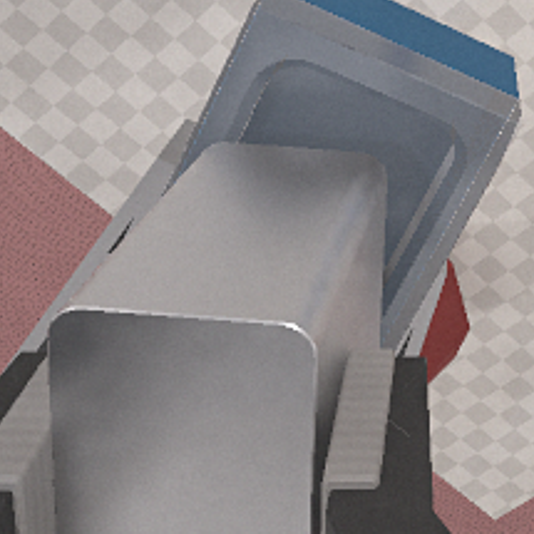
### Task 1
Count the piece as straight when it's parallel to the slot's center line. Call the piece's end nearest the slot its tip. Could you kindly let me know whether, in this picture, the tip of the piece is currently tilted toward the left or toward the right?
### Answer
The tip is tilted toward the right.
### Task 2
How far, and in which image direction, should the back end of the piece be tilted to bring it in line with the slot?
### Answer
5.5° to the right
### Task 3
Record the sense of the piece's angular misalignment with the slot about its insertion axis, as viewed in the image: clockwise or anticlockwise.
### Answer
anticlockwise
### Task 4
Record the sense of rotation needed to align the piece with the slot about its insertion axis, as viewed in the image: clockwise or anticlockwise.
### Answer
clockwise
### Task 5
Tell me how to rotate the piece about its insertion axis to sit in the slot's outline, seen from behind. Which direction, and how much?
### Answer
Clockwise, 23.2 degrees
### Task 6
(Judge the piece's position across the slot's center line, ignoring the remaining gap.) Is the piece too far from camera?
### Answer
Yes
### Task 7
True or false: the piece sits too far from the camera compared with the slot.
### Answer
True
